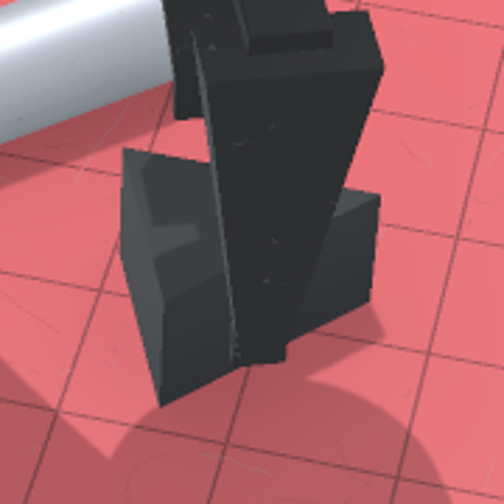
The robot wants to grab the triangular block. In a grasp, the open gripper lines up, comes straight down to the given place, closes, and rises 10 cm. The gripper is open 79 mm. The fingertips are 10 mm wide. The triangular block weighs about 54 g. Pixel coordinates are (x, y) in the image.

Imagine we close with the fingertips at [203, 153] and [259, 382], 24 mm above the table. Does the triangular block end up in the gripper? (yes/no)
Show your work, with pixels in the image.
Way in: clear.
The fingers overlap it by 14 mm from their tips.
Width at the pads: 38 mm
Once gripped, the pads press on it about 25° from head-on.
Weight: about 54 g
Center of mass: [219, 267], 2 mm horizontally from the middle of where it's gripped
The pads can hold that.
Answer: yes
